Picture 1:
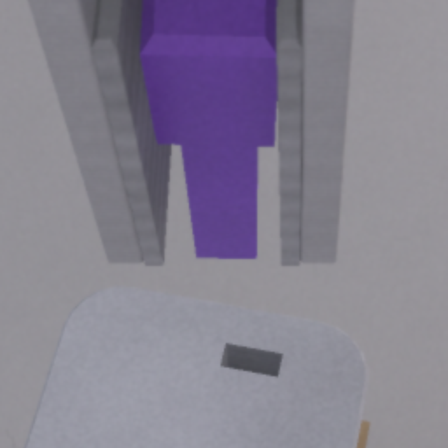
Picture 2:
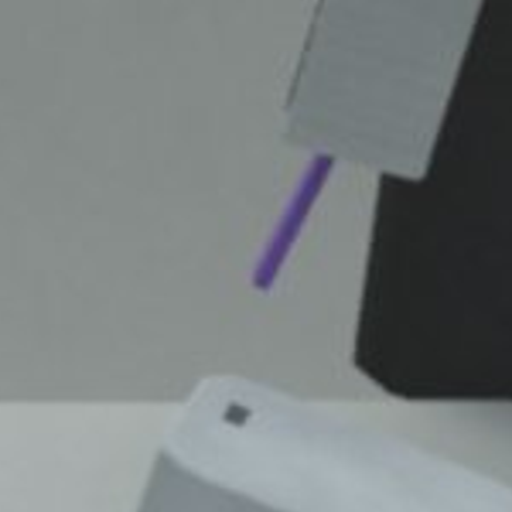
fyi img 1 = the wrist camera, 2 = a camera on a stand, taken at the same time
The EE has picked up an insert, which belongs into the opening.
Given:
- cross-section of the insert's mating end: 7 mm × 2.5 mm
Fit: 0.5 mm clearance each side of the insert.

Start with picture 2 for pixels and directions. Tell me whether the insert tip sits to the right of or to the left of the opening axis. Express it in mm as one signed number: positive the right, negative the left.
-4
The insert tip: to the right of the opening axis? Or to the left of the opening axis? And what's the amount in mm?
Left, 4 mm
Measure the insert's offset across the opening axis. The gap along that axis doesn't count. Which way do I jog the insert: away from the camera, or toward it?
away
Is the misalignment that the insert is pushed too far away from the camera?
No
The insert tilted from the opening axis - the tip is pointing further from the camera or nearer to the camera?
Nearer
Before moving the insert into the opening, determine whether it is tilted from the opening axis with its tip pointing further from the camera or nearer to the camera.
Nearer
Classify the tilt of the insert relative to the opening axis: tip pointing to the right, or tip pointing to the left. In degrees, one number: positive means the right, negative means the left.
-7
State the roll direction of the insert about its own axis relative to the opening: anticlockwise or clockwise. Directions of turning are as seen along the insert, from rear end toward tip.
Anticlockwise
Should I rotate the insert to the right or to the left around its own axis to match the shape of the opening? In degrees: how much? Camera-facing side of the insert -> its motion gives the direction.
Left, 11°
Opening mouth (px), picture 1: (251, 359)
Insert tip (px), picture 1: (226, 248)
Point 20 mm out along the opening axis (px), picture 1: (247, 292)
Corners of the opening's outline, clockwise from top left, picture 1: (225, 342), (283, 353), (278, 377), (220, 366)
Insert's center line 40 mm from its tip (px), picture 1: (214, 53)
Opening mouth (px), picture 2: (236, 414)
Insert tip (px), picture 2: (260, 280)
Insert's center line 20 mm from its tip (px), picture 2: (319, 166)
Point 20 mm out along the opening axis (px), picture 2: (278, 301)
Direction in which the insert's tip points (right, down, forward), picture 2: [-0.44, 0.81, 0.39]
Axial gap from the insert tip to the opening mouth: 23 mm
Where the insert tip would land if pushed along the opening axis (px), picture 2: (211, 412)
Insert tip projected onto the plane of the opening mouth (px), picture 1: (234, 332)
